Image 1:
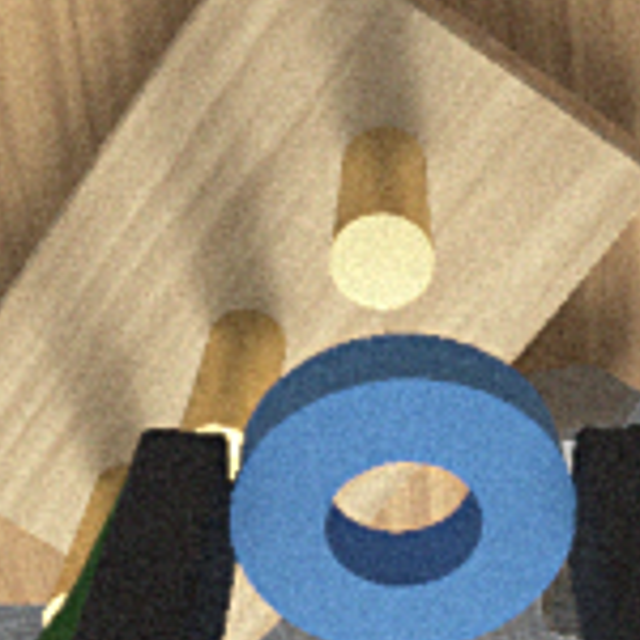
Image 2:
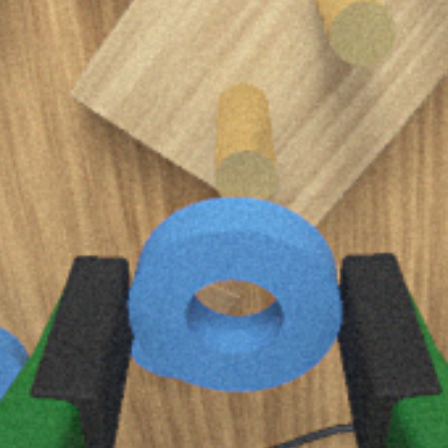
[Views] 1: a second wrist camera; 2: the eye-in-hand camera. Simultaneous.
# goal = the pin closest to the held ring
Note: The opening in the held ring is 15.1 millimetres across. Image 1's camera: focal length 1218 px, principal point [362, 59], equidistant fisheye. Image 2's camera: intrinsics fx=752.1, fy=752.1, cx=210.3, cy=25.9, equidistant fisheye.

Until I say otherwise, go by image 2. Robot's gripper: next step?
Tilt the held ring's tail end 2.6 deg right, pivoting on its leading end. Move the held ring 2.2 mm right and 4.7 mm to the far side. Then guide it straight on.
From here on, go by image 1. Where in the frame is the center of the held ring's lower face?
[399, 472]
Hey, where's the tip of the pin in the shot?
[381, 262]
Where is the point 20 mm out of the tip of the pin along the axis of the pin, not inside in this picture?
[379, 330]
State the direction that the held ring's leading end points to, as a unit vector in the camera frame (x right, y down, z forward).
[-0.02, -0.24, 0.97]
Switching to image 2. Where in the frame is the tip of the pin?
[245, 178]
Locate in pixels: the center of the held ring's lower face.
[236, 281]
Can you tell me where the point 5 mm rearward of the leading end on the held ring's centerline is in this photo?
[235, 299]
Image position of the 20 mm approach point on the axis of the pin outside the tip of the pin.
[247, 228]
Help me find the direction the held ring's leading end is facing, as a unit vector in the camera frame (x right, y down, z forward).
[0.07, -0.30, 0.95]
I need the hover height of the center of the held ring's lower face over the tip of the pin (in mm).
43.5
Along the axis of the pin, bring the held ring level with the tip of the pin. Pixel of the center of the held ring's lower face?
[235, 160]
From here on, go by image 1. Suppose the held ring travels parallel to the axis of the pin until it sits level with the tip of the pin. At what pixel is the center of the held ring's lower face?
[398, 293]
